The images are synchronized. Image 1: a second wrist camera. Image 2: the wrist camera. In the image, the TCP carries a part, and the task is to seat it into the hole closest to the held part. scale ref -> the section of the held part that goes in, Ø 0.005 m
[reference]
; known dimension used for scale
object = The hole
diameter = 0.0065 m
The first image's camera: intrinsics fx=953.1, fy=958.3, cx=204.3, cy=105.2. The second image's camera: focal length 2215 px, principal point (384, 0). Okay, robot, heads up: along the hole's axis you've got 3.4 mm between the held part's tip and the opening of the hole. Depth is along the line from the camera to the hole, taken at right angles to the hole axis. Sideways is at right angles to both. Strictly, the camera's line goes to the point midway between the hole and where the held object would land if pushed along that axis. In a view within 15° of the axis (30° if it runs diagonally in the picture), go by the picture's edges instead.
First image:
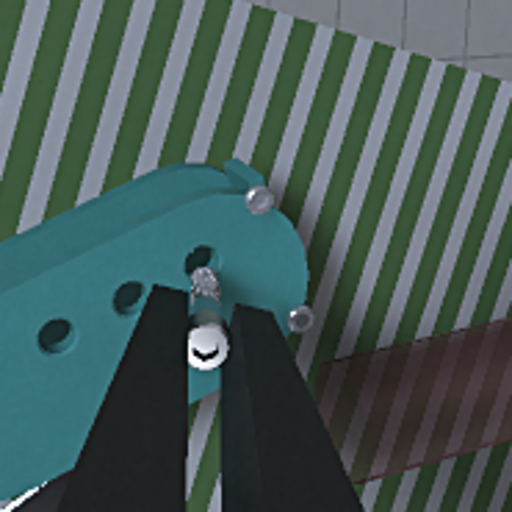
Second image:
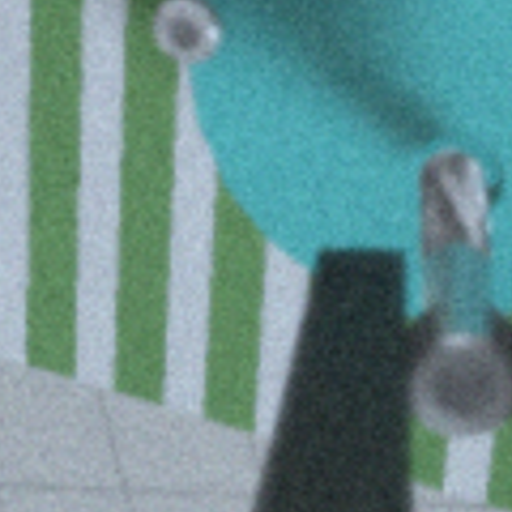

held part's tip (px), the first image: (205, 278)
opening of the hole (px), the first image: (203, 264)
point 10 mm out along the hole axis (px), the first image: (223, 285)
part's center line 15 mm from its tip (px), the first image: (205, 311)
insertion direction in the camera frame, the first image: [-0.35, -0.21, 0.91]
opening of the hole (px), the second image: (458, 174)
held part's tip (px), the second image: (450, 177)
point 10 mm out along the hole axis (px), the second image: (414, 236)
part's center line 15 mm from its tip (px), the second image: (457, 278)
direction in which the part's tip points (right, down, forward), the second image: [0.00, -0.39, 0.92]
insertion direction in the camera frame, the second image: [0.35, -0.39, 0.85]
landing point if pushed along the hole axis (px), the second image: (464, 157)
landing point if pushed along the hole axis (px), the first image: (198, 271)
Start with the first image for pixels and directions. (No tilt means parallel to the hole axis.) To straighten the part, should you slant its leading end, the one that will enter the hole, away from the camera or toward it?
toward
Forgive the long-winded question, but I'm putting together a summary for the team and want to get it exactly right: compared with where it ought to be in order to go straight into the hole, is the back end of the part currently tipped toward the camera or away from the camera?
Toward
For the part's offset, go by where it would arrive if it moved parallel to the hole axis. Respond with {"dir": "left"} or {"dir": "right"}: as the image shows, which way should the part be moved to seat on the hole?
{"dir": "right"}
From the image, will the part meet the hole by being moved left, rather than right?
No
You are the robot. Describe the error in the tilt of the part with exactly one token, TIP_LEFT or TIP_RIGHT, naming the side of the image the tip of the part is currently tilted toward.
TIP_RIGHT
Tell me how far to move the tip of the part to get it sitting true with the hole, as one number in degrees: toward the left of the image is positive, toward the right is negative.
14°
